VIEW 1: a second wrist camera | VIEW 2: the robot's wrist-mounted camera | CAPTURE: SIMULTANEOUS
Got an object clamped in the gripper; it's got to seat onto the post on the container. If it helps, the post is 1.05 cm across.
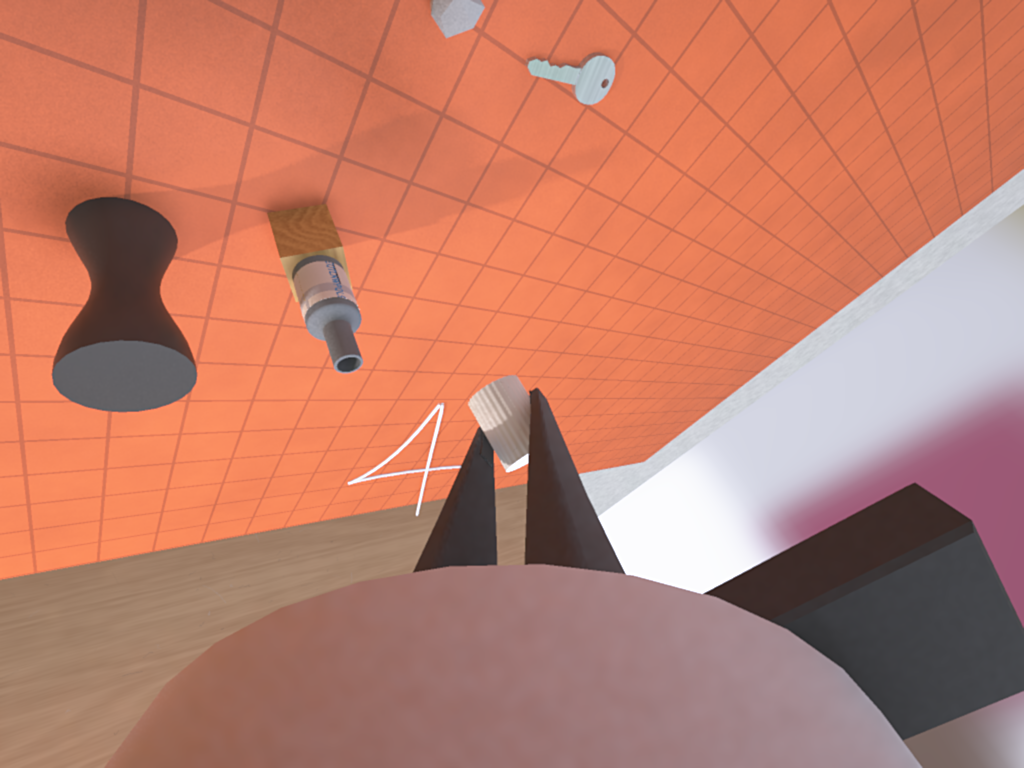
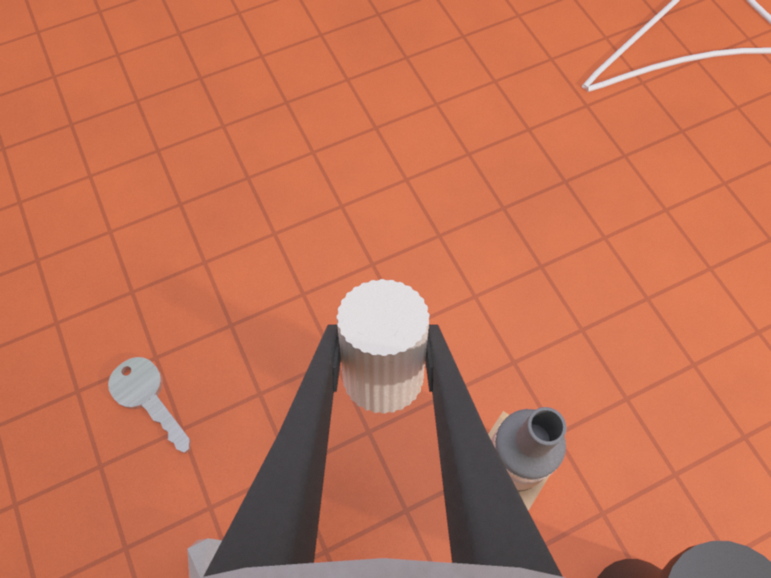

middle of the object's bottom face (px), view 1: [493, 391]
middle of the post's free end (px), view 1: [348, 364]
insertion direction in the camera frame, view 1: [-0.42, -0.77, 0.47]
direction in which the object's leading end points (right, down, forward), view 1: [-0.50, -0.82, 0.28]
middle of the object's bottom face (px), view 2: [383, 376]
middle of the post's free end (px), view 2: [547, 425]
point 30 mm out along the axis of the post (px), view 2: [575, 395]
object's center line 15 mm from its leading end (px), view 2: [383, 338]
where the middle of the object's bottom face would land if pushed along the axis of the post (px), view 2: [383, 425]
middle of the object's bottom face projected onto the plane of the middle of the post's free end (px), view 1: [441, 291]
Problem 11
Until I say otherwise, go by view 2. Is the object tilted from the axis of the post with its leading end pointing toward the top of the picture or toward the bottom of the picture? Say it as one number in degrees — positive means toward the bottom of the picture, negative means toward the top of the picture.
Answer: 12
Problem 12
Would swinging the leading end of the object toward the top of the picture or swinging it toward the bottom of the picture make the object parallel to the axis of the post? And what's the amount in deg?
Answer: 12° up
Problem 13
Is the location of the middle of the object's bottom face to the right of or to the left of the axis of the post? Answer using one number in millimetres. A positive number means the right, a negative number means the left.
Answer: -44
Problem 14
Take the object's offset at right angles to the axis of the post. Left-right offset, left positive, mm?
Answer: 44 mm
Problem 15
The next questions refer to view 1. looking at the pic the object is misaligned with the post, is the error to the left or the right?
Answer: to the right
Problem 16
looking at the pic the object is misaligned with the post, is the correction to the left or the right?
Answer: to the left
